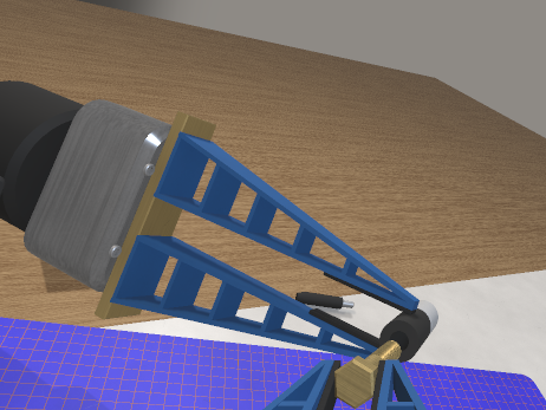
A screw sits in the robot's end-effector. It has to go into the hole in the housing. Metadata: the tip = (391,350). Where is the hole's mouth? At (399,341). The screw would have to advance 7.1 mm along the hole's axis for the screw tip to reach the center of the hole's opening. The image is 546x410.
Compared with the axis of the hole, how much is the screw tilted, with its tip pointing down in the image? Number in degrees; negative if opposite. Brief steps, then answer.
Tip at (391,350)
30 mm back along its center line: (367,372)
If it were straight, that would be at (367,376)
The difference has a component of 4.8 px up in the image
At about 4.22 px/mm, that's 4.8 / 4.22 = 1.1 mm
Its rear end leans asin(1.1 / 30) = 2° that way, so its tip points down in the image
Final answer: 2
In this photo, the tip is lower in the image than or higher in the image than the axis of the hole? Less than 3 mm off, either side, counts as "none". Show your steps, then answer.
Tip at (391,350), hole at (399,341)
Gap along the axis ≈ 7.1 mm
Pushed straight in, it lands at (396,345)
Its miss has a component of 4.7 px down in the image
Scale that way ≈ 3.34 px/mm
Offset = 4.7 / 3.34 = 1.4 mm
Final answer: none
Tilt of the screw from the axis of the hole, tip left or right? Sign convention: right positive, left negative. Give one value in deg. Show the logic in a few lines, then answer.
Tip at (391,350)
30 mm back along its center line: (367,372)
If it were straight, that would be at (367,376)
The difference has a component of 0.0 px left
At about 3.88 px/mm, that's 0.0 / 3.88 = 0.0 mm
Its rear end leans asin(0.0 / 30) = 0° that way
Final answer: 0
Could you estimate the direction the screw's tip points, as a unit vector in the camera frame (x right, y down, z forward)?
[0.21, 0.20, 0.96]
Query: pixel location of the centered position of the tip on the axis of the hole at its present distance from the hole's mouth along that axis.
(394,346)
